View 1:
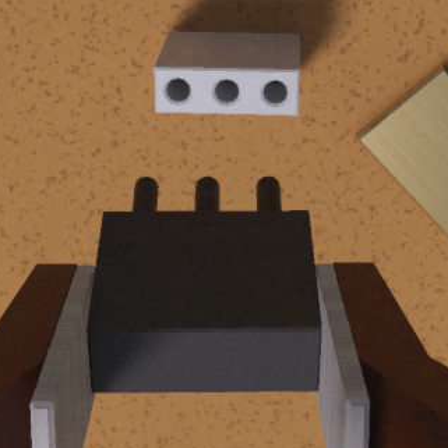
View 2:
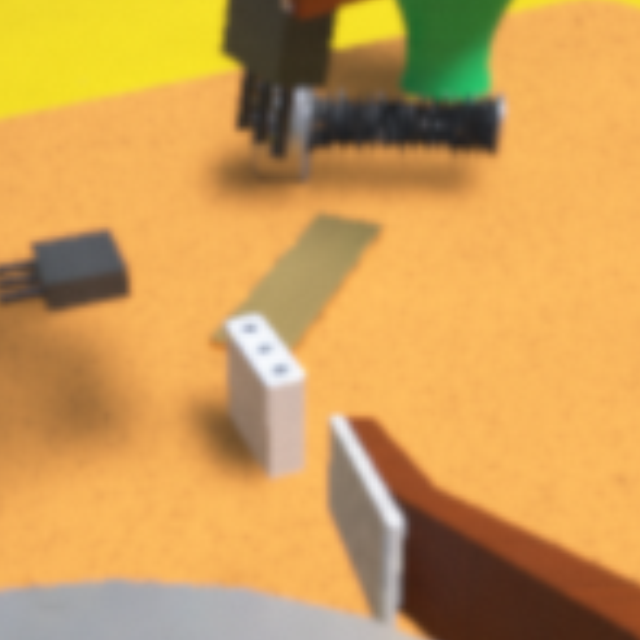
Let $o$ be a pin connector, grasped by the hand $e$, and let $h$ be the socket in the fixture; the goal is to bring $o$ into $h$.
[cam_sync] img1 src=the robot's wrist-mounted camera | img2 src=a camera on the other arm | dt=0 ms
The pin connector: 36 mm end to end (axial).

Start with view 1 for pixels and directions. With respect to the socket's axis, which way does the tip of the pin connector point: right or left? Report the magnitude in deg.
left, 6 degrees
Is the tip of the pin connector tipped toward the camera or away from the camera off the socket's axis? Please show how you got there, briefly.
If it were straight, the pin connector would be seen about 21° from end-on
It's seen about 32° from end-on
Its rear end leans 32 - 21 = 11° away from the camera, so its tip points toward the camera
Final answer: toward
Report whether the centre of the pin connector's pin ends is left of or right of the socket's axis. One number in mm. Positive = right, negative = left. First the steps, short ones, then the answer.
Tip at [207, 186], socket at [226, 91]
Gap along the axis ≈ 43.9 mm
Pushed straight in, it lands at [226, 91]
Its miss has a component of 0.5 px left
Scale that way ≈ 6.09 px/mm
Offset = 0.5 / 6.09 = 0.1 mm
Final answer: -0.1
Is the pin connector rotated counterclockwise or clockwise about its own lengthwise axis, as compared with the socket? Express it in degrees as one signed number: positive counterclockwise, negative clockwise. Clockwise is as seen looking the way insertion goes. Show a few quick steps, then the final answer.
Across its tip, its midline runs from [135, 186] to [278, 186]
Matched to the socket, that would run from [135, 186] to [278, 186]
So it's rolled about 0°
Final answer: 0
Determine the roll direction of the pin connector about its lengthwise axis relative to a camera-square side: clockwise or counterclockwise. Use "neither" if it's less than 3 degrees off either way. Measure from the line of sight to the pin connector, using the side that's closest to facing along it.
neither
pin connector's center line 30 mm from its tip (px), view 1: [205, 329]
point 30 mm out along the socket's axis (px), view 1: [214, 151]
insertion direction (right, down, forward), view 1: [0.04, -0.35, 0.94]
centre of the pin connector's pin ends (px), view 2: [259, 142]
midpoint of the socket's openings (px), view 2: [263, 347]
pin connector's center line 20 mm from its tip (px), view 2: [276, 25]
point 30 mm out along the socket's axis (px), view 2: [260, 213]
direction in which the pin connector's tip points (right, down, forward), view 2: [-0.10, 0.88, 0.46]
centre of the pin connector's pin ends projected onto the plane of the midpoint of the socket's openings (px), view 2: [263, 347]
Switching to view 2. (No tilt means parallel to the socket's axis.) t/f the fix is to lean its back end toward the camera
true
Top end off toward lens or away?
away
